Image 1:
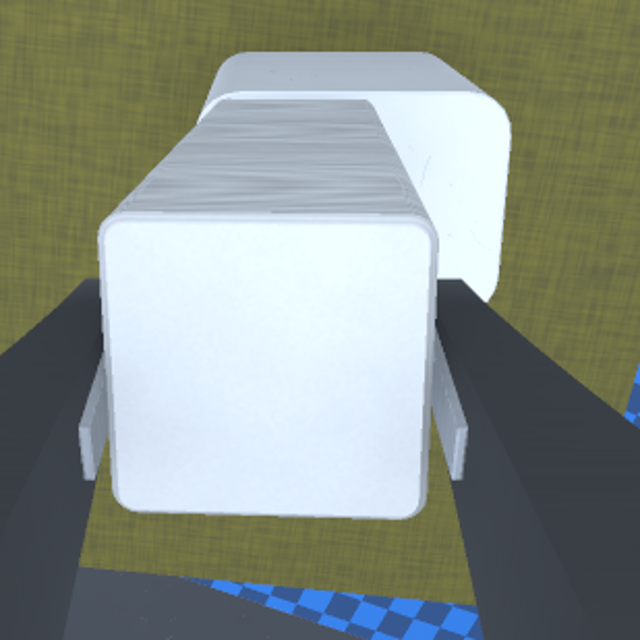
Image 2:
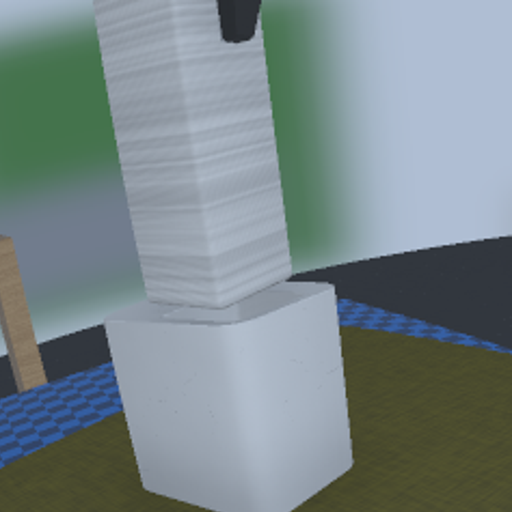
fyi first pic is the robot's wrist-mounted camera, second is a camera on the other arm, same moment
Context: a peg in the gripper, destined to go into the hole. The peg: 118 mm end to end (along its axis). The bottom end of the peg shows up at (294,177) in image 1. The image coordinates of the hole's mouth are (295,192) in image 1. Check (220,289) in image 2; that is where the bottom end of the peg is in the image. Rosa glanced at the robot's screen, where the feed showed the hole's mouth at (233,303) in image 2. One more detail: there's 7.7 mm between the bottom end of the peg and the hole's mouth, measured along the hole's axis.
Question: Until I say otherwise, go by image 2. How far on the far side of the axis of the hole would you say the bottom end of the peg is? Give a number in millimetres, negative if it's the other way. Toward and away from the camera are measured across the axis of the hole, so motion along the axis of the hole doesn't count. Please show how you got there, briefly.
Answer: Image 2: leading end at (220,289), hole at (233,303)
Image 1: leading end at (294,177), hole at (295,192)
Let g be the gap along the axis, d the offset away from image 2's camera, and s the offset to the right in image 2
s ≈ -4.1 mm
In image 2 it looks 6.5 mm out along the axis: 0.98 g + 0.21 d = 6.5
In image 1 it looks -3.8 mm out along the axis: 0.29 g + 0.72 d + 0.63 s = -3.8
Solving: g = 7.7 mm, d = -4.8 mm
Answer: -4.8
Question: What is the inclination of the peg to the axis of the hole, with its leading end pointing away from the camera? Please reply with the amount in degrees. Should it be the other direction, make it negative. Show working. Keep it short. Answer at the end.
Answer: If it were straight, the peg would be seen about 79° from end-on
It's seen about 74° from end-on
Its back end leans 79 - 74 = 5° towards the camera, so its leading end points away from the camera
Answer: 5
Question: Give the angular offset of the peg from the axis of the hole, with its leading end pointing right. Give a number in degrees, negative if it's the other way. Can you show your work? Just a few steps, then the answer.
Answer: Leading end at (220,289)
50 mm back along its center line: (199,162)
If it were straight, that would be at (201,161)
The difference has a component of 1.8 px left
At about 2.81 px/mm, that's 1.8 / 2.81 = 0.6 mm
Its back end leans asin(0.6 / 50) = 1° that way, so its leading end points right
Answer: 1
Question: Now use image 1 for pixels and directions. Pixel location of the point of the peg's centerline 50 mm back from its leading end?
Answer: (286,228)
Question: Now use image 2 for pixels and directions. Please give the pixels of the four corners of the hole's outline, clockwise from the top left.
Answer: (157,317), (232,289), (310,292), (235,321)
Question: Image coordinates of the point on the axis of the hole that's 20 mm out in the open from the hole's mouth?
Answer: (226,254)
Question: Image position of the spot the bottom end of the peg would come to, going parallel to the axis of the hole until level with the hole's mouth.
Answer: (223,308)
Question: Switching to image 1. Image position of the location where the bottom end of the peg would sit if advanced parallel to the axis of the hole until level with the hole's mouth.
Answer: (293,169)
